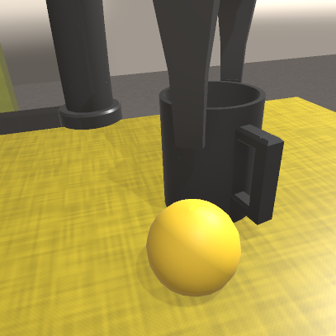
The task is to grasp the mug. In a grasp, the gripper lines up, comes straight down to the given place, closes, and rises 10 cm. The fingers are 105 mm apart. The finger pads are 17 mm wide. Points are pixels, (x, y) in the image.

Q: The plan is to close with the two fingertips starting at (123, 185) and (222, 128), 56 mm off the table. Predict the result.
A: It's held firmly, and lifts cleanly.
